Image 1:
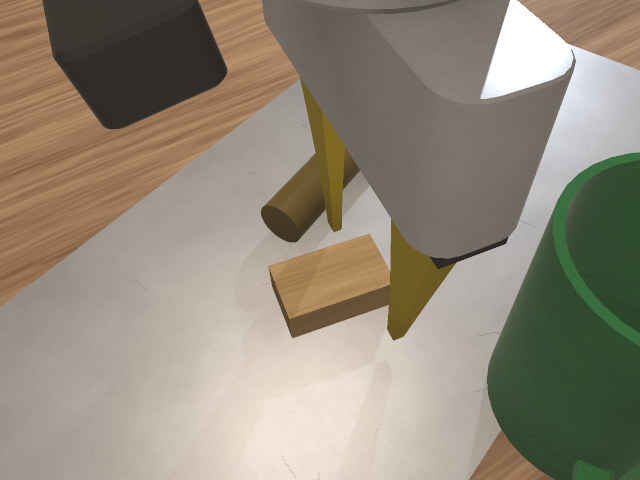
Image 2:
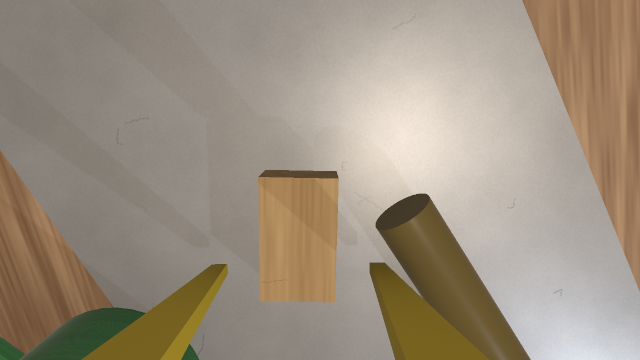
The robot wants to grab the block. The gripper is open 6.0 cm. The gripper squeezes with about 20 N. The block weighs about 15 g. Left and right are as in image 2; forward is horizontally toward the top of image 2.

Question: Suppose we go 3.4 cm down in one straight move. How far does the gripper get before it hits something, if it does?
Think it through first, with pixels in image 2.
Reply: Path of the gripper's tip: (298, 267) to (302, 238)
Height above the table: 0.7 cm to -2.7 cm
After 0.7 cm, a finger hits the table at (377, 263).
Answer: About 0.7 cm
